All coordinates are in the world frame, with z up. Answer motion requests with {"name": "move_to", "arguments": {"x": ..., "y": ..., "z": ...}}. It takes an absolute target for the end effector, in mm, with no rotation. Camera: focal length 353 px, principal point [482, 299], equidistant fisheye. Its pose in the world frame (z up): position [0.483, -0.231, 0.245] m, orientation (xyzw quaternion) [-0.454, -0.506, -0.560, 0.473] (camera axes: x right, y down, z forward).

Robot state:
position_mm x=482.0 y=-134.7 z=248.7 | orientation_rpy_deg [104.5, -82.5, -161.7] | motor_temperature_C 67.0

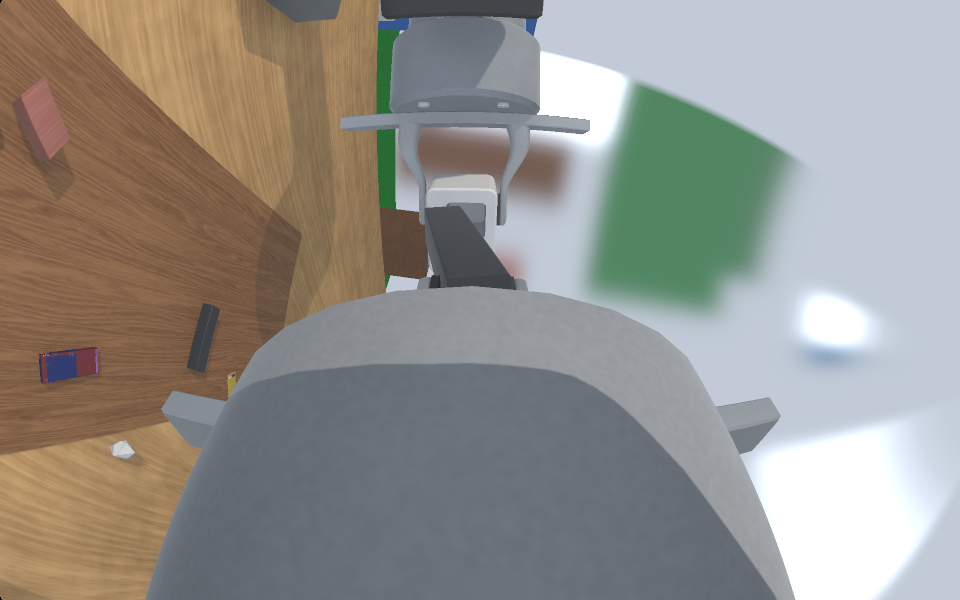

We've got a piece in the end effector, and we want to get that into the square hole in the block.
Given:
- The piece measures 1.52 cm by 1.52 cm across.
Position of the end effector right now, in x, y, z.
x=482.0 y=-134.7 z=248.7

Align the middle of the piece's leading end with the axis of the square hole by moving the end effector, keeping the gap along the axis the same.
{"name": "move_to", "arguments": {"x": 483.2, "y": -133.5, "z": 258.1}}
